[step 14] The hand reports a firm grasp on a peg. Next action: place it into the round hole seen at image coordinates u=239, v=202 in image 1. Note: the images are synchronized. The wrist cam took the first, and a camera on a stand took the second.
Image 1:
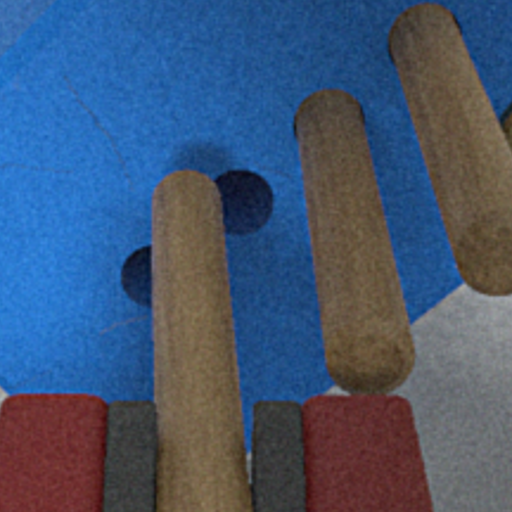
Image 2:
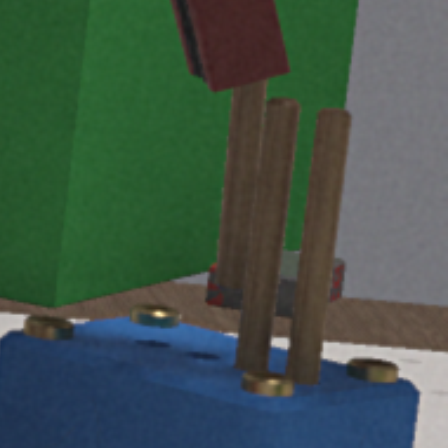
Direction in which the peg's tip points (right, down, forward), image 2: [-0.05, 0.98, 0.21]
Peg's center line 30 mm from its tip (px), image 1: (200, 440)
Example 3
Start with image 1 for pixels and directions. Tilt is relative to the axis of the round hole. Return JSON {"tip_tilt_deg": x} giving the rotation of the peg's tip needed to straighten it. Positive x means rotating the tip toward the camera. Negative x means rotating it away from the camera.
{"tip_tilt_deg": -2}
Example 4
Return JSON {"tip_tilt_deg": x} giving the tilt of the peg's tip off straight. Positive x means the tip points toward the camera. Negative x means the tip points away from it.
{"tip_tilt_deg": 2}
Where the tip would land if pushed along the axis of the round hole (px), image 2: (223, 352)
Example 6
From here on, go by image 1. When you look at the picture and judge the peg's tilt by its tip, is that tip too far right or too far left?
The tip is too far left.
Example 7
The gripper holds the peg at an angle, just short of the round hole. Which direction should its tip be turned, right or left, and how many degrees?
Right, 2 degrees
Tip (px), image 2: (231, 289)
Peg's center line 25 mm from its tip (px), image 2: (247, 106)
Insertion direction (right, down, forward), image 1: [0.04, -0.56, 0.83]
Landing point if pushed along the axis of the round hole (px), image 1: (187, 152)
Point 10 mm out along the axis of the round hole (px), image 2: (210, 282)
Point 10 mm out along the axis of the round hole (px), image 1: (241, 259)
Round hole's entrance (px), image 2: (201, 355)
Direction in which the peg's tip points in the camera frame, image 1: [0.00, -0.59, 0.80]
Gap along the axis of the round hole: 8.8 mm
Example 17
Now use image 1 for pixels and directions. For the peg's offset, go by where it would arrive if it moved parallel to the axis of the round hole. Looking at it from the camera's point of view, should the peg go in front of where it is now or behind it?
behind
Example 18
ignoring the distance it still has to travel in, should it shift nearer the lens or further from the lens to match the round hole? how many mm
further from the lens, 3.6 mm
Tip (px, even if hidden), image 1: (185, 199)
